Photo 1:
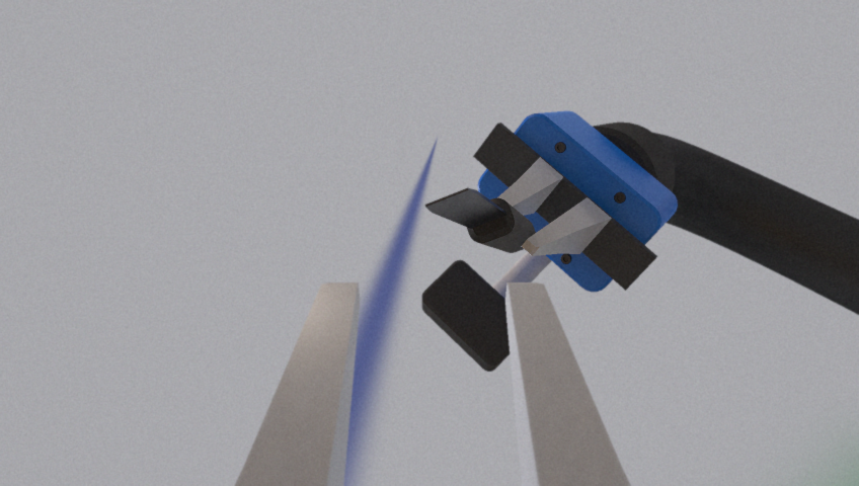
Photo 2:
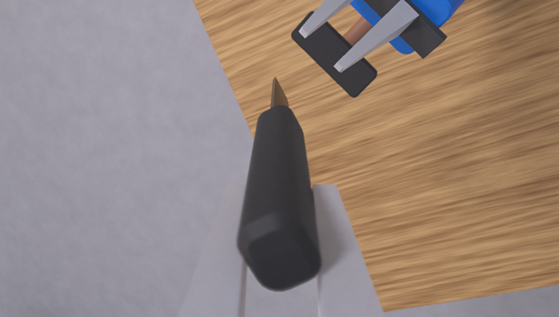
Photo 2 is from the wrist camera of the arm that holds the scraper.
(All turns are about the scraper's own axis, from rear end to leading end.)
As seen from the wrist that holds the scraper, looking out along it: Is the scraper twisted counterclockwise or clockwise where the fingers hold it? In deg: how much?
counterclockwise, 28°

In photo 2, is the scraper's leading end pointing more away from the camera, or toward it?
away
